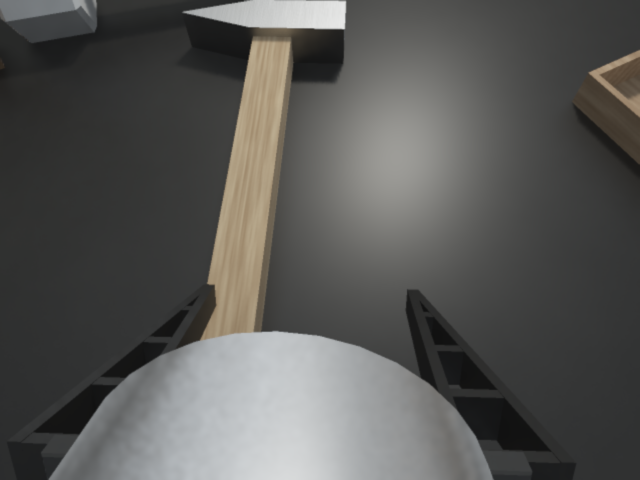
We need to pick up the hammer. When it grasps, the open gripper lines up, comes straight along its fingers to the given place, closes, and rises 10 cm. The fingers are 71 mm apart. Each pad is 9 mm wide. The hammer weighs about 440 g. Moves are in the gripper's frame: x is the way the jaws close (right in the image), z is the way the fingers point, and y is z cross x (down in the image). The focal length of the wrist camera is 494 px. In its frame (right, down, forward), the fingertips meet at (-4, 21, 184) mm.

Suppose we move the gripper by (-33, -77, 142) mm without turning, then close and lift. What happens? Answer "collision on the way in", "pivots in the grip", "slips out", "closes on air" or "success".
success

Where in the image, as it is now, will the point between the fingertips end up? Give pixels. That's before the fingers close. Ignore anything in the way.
(268, 67)

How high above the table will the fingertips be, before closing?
12 mm
